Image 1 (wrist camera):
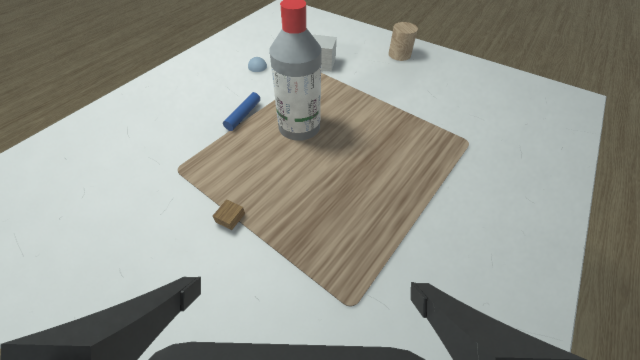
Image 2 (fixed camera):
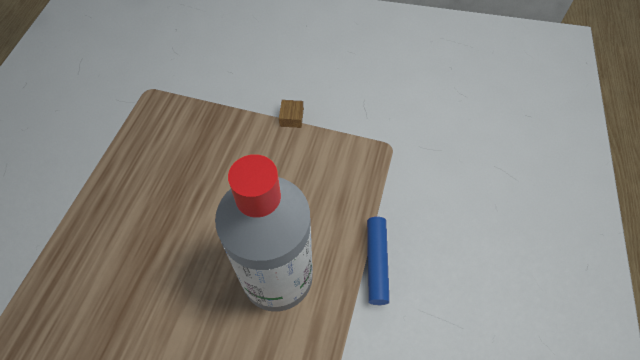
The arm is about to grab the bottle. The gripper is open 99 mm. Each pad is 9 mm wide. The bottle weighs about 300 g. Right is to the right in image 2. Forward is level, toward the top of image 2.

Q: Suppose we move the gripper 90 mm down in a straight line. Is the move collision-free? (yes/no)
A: yes
